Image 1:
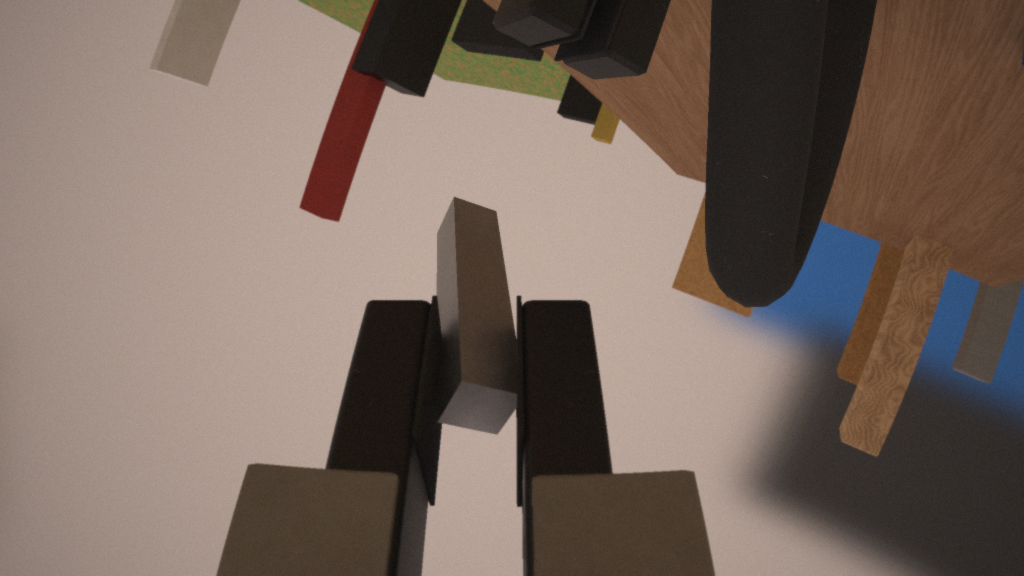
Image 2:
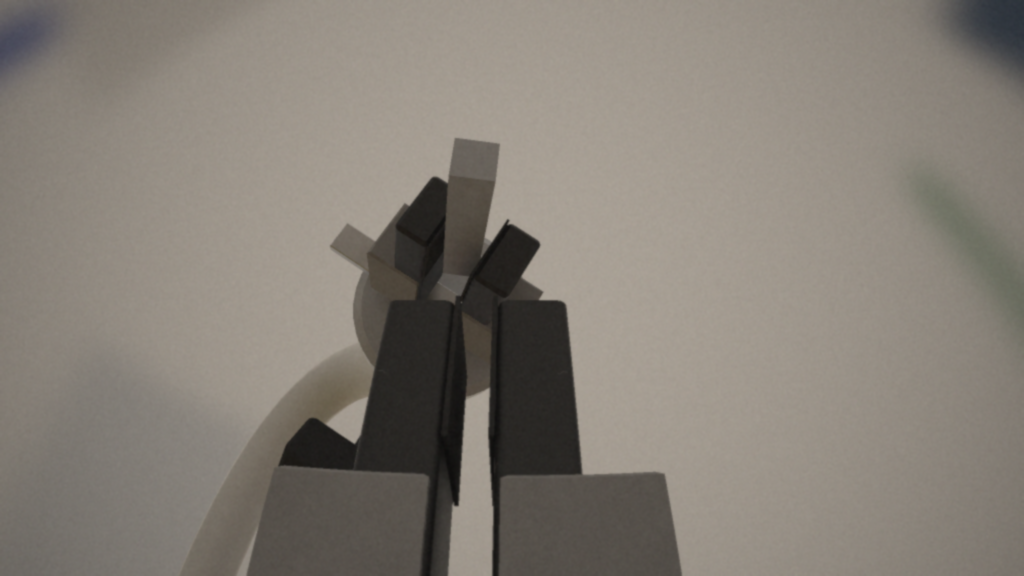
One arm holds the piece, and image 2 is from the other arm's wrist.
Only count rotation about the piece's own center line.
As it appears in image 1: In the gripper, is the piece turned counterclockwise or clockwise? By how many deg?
25.2 degrees clockwise

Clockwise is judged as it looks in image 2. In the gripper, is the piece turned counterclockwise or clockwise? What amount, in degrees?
25.2 degrees counterclockwise

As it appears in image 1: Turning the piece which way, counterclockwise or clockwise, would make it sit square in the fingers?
counterclockwise
